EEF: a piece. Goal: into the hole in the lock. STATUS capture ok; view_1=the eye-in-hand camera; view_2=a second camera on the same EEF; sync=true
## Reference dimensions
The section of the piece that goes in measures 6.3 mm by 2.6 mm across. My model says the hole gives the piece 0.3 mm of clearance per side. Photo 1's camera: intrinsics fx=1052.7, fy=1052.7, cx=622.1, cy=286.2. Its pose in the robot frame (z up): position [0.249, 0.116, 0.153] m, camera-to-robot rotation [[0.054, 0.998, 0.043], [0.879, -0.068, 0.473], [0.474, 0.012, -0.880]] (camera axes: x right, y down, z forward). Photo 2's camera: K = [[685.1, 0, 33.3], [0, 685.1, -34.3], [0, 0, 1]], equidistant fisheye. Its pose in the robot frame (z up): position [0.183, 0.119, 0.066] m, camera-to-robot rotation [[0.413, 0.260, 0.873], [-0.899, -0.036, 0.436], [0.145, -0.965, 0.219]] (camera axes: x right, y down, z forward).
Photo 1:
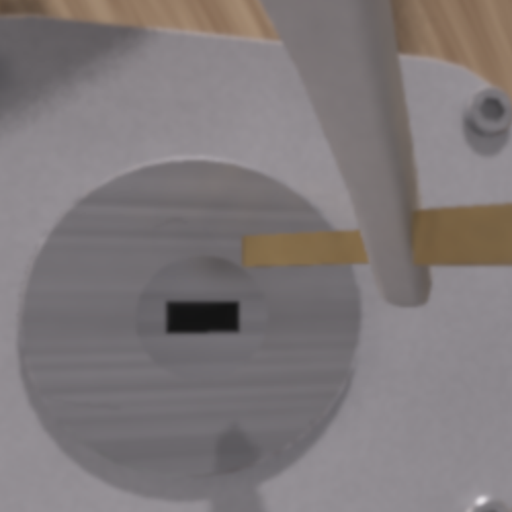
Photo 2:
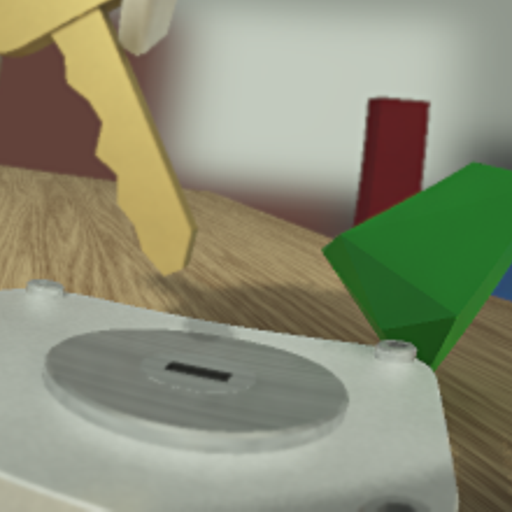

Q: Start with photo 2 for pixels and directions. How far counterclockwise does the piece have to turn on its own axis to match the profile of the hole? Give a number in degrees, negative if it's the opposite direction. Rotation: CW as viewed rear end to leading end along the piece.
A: -1
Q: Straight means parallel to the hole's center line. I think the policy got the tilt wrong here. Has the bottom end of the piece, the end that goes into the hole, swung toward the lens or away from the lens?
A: toward
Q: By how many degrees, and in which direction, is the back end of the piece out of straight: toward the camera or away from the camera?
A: 7°, away from the camera
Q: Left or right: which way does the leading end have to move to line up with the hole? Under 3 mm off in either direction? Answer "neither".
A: right
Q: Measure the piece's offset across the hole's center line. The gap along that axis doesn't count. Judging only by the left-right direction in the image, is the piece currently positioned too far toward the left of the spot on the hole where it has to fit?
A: Yes
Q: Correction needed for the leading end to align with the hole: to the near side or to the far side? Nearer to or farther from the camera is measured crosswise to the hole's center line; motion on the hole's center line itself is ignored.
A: far side
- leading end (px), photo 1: (250, 252)
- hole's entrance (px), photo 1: (203, 317)
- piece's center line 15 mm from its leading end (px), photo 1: (372, 247)
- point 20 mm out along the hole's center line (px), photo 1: (233, 326)
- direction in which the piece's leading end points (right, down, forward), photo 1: [-0.86, 0.01, 0.51]
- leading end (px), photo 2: (176, 270)
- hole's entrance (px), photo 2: (198, 372)
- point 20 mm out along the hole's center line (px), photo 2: (229, 188)
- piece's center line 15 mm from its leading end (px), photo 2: (120, 129)
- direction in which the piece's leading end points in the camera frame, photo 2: [0.33, 0.84, -0.42]
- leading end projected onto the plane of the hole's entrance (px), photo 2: (156, 383)
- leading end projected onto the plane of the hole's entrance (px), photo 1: (231, 254)
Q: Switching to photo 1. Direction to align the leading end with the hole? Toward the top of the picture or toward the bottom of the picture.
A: down
